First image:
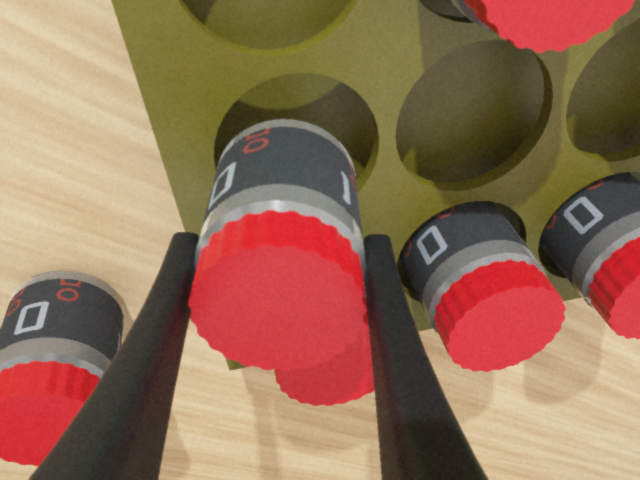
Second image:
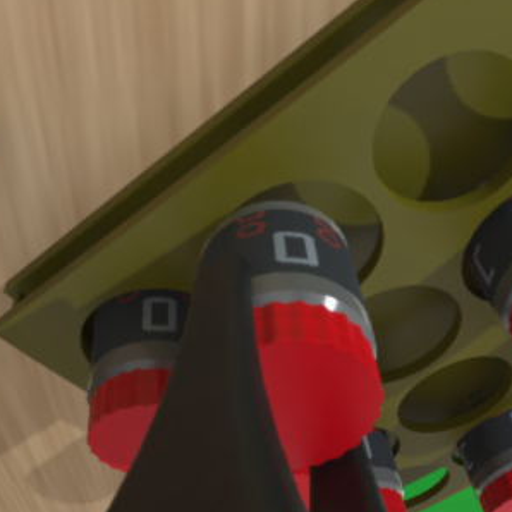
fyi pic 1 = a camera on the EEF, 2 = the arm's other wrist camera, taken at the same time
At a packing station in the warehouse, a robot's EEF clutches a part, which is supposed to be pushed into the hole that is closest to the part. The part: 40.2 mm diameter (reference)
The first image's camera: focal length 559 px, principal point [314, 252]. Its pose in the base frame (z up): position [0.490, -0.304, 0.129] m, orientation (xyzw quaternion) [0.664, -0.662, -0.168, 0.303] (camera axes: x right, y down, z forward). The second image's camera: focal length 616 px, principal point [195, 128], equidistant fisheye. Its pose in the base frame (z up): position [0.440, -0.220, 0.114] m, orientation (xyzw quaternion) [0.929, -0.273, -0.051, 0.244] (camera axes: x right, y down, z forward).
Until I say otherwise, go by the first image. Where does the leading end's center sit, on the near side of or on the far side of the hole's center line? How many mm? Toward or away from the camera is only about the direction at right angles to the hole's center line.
Far side, 5.2 mm
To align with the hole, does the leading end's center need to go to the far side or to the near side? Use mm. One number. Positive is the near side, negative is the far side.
5.2
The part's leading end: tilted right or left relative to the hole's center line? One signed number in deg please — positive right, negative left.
10
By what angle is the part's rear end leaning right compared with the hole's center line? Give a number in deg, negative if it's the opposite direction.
-10
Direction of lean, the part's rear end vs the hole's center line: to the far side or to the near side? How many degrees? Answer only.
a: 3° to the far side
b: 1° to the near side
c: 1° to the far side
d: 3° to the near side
d
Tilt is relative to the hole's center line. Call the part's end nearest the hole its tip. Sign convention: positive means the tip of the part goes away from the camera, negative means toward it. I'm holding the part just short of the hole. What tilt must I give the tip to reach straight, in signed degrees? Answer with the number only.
-3
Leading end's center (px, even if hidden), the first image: [286, 179]
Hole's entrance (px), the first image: [298, 154]
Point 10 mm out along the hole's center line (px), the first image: [303, 171]
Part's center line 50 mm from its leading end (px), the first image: [278, 298]
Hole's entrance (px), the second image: [299, 253]
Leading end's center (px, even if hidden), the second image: [274, 263]
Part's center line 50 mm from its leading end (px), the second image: [286, 395]
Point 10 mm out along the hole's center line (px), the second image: [305, 277]
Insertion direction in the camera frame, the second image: [-0.04, -0.48, 0.88]
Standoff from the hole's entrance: 3.3 mm
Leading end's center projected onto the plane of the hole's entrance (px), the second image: [272, 255]
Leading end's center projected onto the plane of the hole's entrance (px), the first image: [285, 173]
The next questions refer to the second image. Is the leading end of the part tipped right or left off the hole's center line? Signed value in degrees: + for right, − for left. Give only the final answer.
3
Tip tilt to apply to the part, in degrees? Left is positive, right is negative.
+3°
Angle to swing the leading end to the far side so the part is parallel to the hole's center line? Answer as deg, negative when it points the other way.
-10
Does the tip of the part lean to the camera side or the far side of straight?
It leans to the far side, by 10°.
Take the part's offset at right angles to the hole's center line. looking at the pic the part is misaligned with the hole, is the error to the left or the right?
to the left
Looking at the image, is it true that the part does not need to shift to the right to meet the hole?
No
